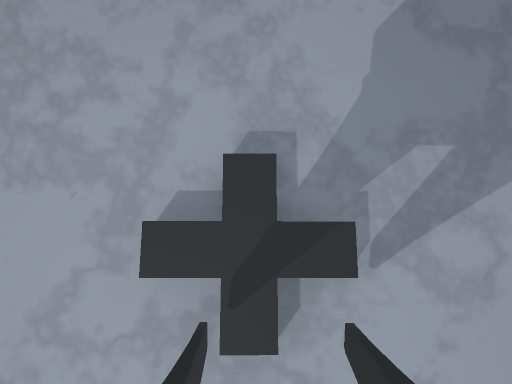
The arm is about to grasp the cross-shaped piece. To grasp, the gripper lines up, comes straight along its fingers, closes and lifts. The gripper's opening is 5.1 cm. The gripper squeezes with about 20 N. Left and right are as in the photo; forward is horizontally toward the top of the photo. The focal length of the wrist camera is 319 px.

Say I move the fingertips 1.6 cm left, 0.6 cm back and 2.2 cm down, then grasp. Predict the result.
It's held firmly, and lifts cleanly.
